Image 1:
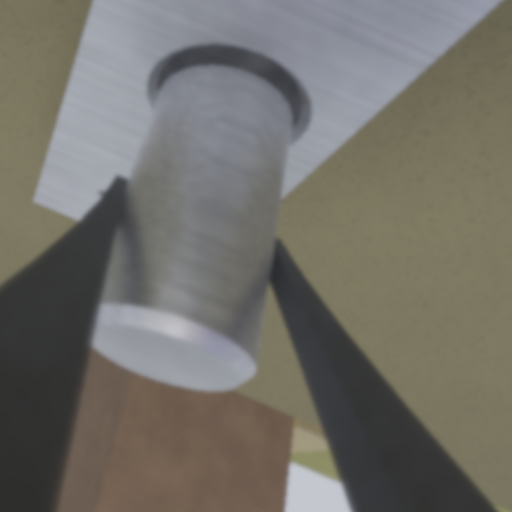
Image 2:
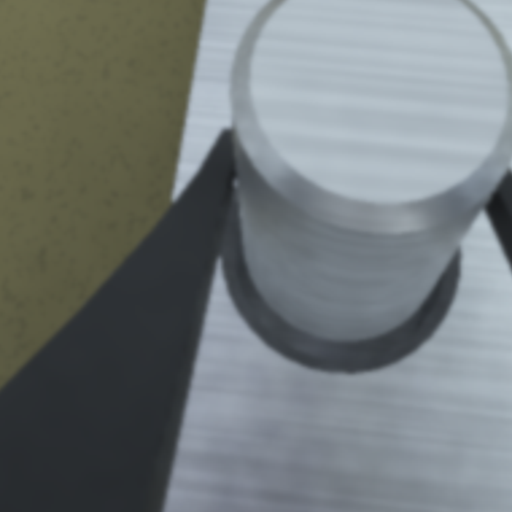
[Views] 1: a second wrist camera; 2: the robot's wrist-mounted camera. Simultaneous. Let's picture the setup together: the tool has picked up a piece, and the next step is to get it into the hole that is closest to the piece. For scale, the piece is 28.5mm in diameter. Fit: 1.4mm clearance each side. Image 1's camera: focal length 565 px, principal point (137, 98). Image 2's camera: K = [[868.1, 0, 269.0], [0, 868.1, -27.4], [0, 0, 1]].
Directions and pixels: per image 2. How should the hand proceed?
It's lined up and straight, so guide it straight in.
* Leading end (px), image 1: (224, 107)
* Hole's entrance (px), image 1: (226, 105)
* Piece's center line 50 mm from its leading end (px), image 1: (166, 340)
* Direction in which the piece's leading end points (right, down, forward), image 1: [0.28, -0.73, 0.62]
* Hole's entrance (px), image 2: (340, 242)
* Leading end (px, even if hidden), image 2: (340, 239)
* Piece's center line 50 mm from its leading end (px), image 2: (375, 90)
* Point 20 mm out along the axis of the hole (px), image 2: (350, 197)
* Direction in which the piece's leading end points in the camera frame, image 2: [0.00, 0.55, 0.84]
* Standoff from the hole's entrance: 0.1 mm
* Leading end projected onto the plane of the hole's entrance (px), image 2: (340, 239)
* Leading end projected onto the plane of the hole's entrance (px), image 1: (225, 106)
